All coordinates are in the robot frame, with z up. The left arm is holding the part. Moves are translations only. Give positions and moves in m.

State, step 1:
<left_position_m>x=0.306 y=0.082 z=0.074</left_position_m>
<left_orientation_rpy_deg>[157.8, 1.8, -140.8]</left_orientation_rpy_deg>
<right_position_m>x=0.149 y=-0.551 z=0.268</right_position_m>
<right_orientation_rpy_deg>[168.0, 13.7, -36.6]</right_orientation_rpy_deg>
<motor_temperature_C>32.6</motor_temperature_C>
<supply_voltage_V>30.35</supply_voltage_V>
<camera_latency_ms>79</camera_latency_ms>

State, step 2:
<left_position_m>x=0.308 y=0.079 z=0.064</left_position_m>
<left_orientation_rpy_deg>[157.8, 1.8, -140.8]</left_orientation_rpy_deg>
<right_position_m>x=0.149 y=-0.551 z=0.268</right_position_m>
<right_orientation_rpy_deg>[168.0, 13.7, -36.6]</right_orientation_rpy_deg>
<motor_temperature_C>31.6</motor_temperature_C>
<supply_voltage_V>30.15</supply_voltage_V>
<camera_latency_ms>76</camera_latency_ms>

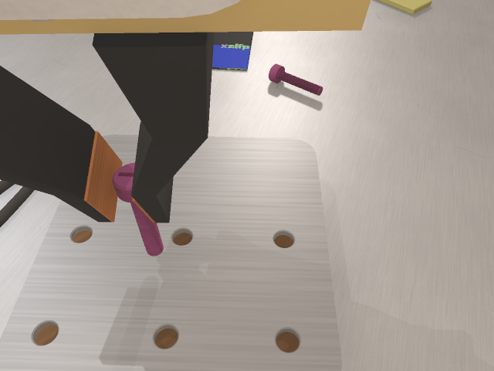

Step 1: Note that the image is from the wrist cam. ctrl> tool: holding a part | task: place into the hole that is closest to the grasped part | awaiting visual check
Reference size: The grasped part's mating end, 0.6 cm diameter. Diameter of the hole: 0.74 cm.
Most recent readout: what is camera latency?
76 ms

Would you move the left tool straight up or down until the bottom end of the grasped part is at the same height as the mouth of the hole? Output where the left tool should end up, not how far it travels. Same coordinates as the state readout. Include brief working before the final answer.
Now at x=0.308 y=0.079 z=0.064
Move by x=0.000 y=0.000 z=-0.006
x: 0.308 + 0.000 = 0.308
y: 0.079 + 0.000 = 0.079
z: 0.064 - 0.006 = 0.058
=> x=0.308 y=0.079 z=0.058

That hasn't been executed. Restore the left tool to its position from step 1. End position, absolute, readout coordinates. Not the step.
x=0.306 y=0.082 z=0.074

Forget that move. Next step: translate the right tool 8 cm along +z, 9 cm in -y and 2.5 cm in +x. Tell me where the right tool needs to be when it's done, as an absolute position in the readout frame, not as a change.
x=0.174 y=-0.641 z=0.348
